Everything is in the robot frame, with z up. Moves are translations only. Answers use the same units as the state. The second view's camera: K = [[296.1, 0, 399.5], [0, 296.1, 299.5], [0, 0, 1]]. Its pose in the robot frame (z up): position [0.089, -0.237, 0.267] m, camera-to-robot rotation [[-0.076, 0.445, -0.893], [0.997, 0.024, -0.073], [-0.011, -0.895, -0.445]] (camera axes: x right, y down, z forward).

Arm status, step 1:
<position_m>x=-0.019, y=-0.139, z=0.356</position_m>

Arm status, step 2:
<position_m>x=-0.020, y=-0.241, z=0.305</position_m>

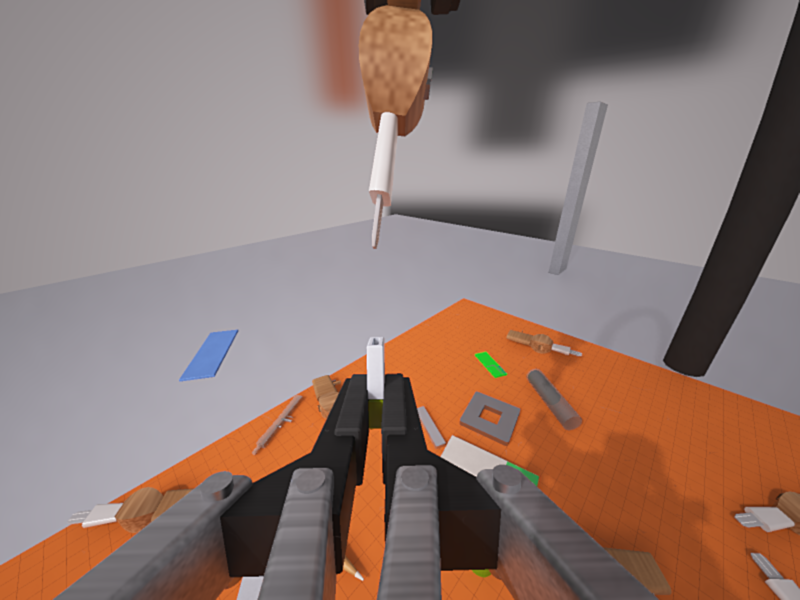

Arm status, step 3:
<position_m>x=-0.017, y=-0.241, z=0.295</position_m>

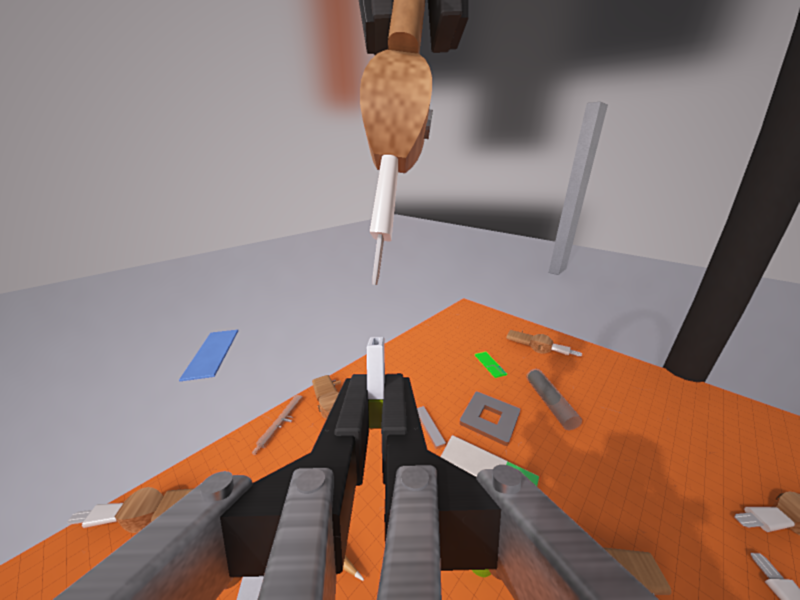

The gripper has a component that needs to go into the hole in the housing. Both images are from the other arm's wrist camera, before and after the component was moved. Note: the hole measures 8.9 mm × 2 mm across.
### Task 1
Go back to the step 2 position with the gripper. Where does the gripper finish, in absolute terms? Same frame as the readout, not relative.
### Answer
x=-0.020, y=-0.241, z=0.305
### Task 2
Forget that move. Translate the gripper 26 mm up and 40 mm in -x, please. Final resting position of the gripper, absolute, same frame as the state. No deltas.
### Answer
x=-0.057, y=-0.241, z=0.321
